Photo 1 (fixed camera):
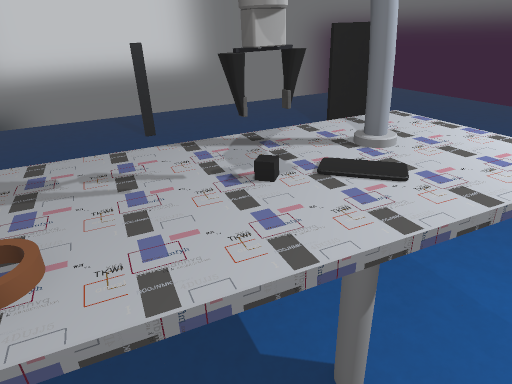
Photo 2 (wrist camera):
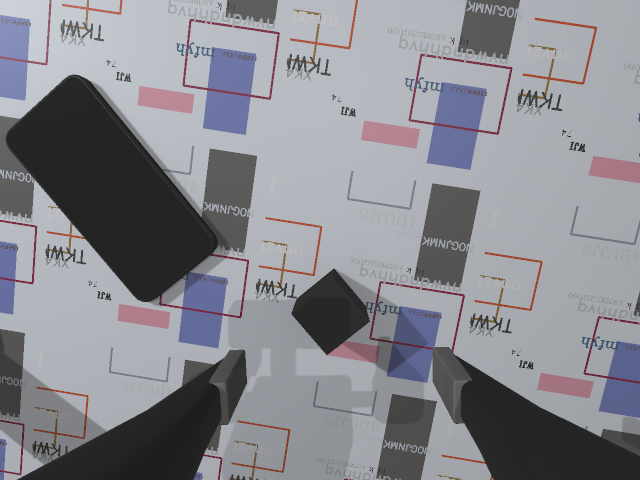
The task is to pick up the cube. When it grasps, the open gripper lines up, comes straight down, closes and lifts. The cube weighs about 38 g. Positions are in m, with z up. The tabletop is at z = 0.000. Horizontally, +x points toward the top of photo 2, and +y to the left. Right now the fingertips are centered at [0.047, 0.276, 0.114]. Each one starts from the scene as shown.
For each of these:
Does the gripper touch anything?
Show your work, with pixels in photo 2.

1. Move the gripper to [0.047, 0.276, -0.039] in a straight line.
Path of the gripper's tip: [338, 365] to [336, 281]
Height above the table: 0.114 m to -0.039 m
After 0.115 m, a finger hits the table at [392, 282].
Answer: Yes.

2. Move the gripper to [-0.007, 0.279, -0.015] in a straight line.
Path of the gripper's tip: [338, 365] to [332, 359]
Height above the table: 0.114 m to -0.015 m
After 0.126 m, a finger hits the table at [387, 349].
Answer: Yes.

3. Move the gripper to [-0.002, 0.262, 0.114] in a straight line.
Path of the gripper's tip: [338, 365] to [369, 475]
Height above the table: 0.114 m to 0.114 m
Nothing is in the way.
Answer: No.
